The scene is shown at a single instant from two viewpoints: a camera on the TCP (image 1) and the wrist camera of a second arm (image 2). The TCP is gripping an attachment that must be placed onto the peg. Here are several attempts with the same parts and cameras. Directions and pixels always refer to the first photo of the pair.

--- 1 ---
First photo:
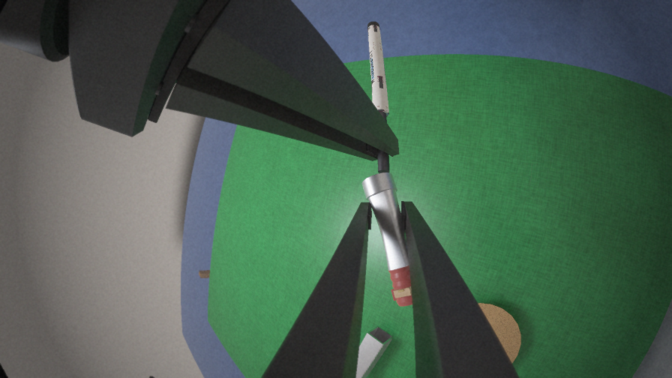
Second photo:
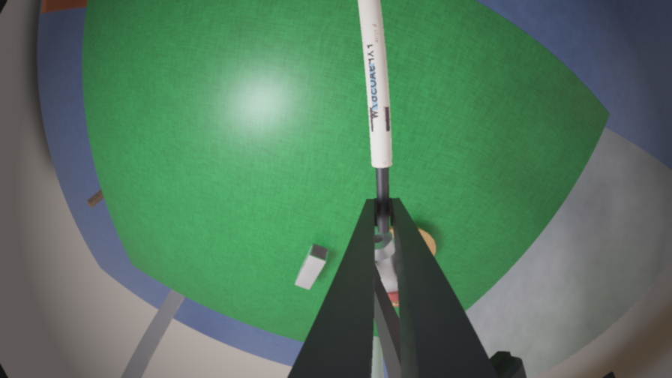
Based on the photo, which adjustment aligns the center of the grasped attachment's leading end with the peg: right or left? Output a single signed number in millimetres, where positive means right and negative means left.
4.2
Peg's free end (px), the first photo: [383, 171]

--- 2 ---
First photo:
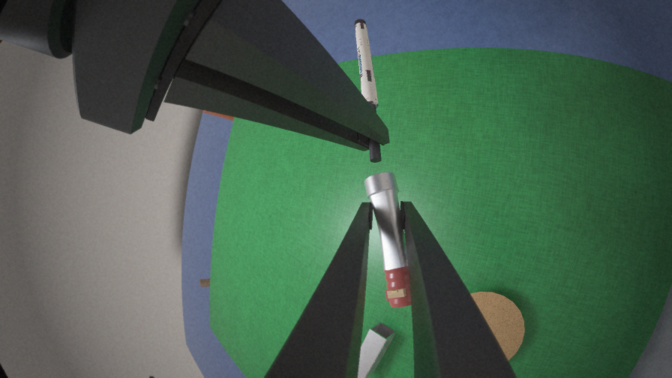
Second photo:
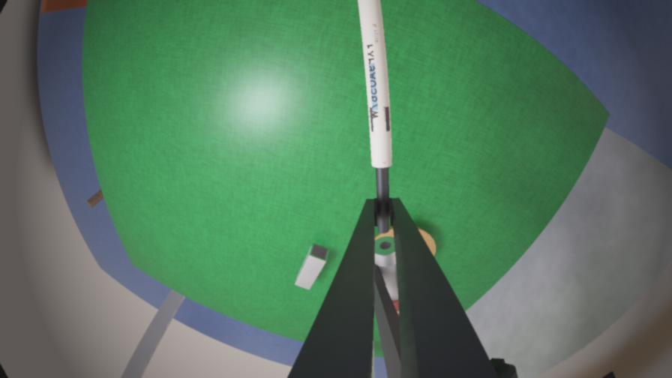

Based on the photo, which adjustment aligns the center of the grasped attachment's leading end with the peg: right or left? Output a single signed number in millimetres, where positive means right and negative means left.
-1.4

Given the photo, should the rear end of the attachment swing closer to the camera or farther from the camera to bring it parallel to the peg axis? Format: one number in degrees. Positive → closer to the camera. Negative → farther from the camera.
-1
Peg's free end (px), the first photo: [375, 160]

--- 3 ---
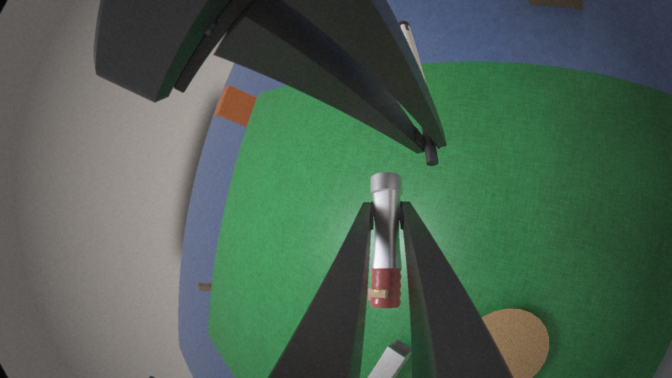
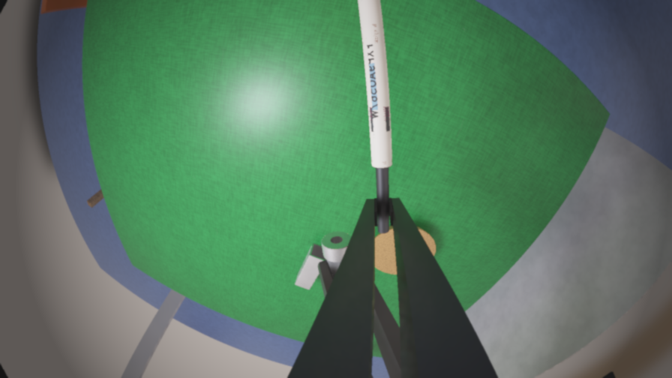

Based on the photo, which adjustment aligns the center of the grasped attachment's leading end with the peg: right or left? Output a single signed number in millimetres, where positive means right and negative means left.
28.0

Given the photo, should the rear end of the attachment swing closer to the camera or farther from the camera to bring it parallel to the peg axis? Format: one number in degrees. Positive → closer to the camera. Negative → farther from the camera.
1
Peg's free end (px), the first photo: [432, 163]

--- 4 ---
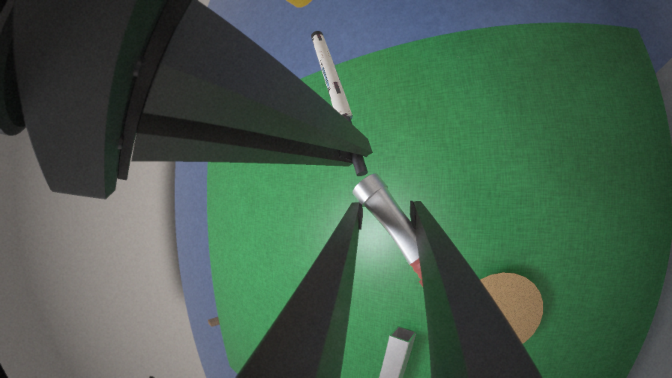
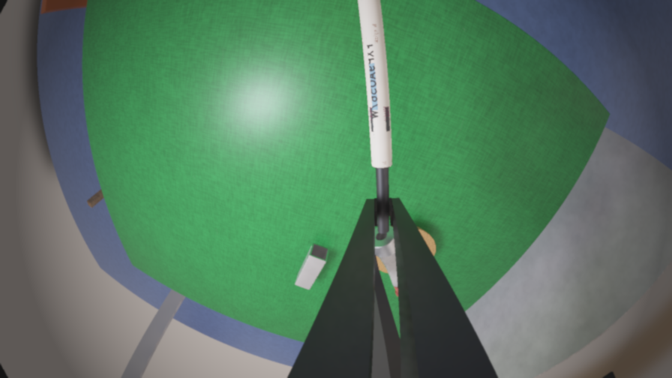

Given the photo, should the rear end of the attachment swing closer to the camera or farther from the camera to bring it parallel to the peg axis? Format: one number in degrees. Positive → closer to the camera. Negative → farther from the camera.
0
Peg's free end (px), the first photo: [362, 173]

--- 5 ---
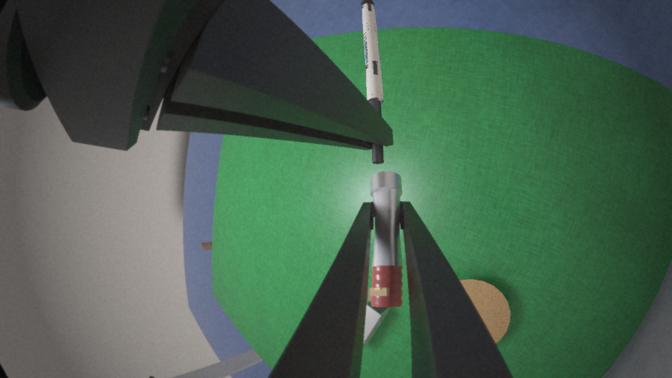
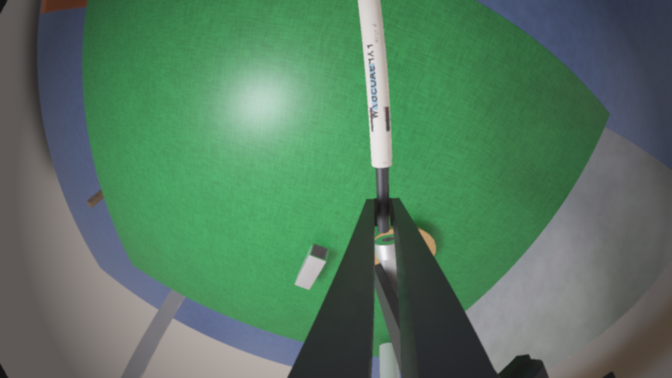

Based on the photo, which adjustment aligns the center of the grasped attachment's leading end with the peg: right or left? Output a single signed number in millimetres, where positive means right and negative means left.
-4.4

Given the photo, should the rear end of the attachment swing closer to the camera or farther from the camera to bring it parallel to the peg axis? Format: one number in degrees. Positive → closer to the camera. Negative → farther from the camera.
-17
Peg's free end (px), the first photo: [378, 162]

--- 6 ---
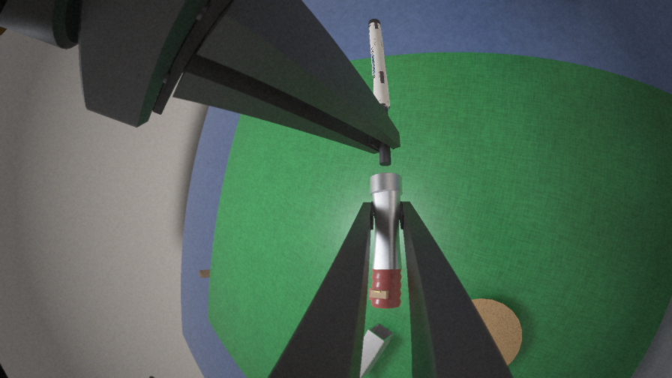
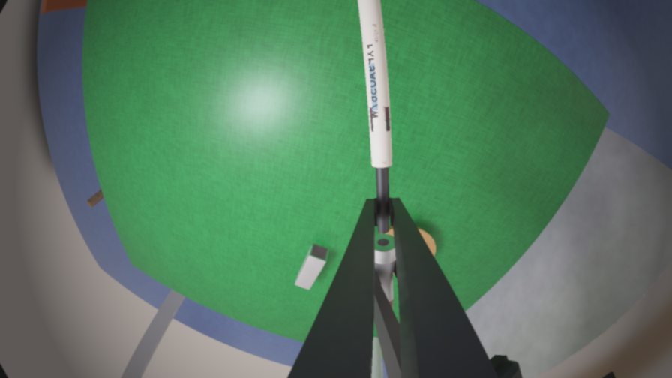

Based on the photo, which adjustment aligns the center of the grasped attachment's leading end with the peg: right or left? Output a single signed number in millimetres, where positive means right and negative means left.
0.0

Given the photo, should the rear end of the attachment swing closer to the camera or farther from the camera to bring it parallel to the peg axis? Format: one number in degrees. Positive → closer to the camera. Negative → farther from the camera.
0
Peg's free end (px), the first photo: [385, 164]
